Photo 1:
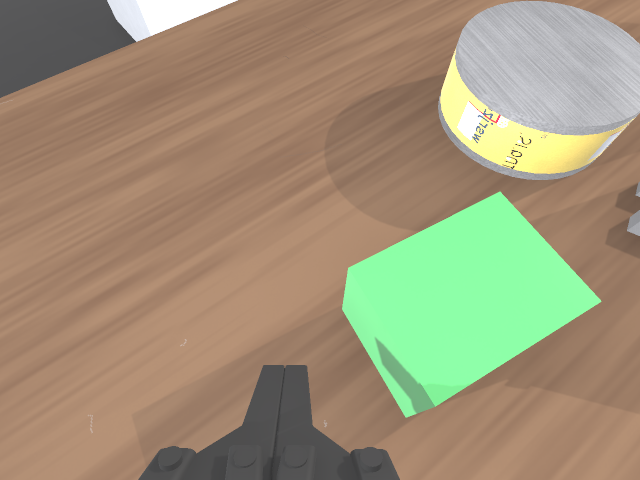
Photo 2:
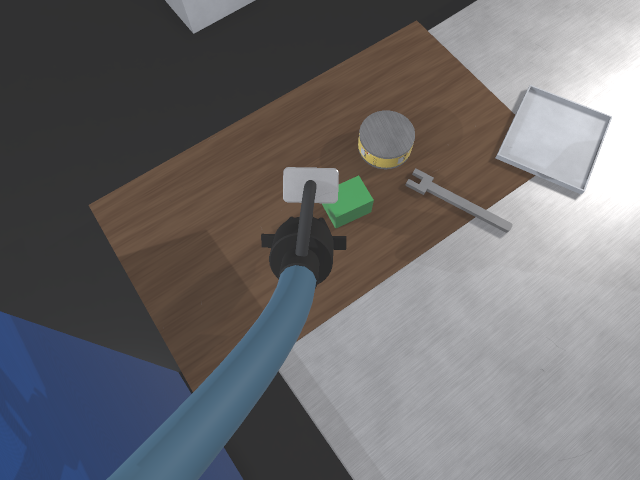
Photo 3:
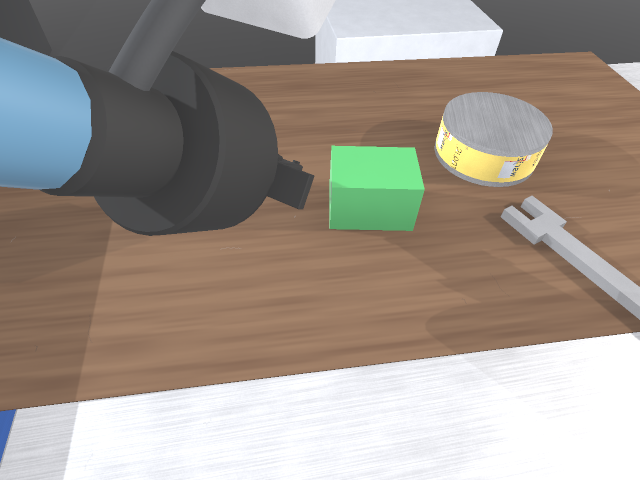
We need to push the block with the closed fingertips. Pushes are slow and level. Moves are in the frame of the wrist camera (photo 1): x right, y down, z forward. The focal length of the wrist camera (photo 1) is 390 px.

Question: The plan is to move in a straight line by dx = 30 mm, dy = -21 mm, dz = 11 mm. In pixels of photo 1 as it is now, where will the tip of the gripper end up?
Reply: (384, 301)

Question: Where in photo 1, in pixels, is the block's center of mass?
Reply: (452, 305)

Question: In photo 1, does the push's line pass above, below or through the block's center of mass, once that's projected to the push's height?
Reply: Above it

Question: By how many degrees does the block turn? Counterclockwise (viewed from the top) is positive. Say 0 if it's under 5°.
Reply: -9
